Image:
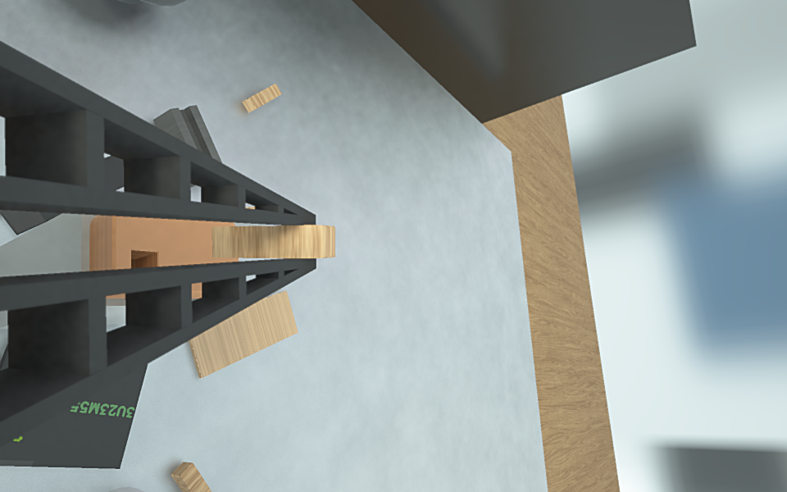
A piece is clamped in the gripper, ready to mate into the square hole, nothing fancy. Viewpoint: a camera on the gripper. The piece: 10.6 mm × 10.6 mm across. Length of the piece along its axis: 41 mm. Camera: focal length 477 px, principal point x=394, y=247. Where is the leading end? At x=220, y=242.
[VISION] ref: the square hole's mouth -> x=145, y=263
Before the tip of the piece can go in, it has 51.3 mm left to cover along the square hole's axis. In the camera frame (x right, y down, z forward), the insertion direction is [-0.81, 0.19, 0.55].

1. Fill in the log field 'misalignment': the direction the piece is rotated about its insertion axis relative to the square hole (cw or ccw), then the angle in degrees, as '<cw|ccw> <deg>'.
ccw 8

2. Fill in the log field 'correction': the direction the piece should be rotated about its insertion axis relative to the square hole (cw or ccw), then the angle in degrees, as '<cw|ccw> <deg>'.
cw 8

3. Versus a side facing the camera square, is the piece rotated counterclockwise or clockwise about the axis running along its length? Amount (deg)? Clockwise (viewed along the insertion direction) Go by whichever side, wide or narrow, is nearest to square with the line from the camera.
0°

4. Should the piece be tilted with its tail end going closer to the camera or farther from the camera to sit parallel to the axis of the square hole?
closer

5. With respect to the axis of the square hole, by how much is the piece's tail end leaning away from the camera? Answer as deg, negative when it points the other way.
16

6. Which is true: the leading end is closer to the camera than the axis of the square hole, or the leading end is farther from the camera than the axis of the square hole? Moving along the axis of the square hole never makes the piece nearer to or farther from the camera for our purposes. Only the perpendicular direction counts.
closer

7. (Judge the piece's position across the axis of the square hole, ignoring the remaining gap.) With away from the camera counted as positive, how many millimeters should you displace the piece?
0.8 mm

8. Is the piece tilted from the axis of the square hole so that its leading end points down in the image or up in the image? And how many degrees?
up, 15°

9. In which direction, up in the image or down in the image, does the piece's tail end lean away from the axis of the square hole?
down
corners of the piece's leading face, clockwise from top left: x=212, y=228, x=228, y=228, x=229, y=255, x=212, y=256
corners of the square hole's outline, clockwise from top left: x=131, y=249, x=157, y=251, x=158, y=277, x=132, y=276
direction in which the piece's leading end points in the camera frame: [-0.96, 0.00, 0.27]
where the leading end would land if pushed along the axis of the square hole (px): x=144, y=266
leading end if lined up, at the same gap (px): x=221, y=239
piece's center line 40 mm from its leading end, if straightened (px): x=301, y=216
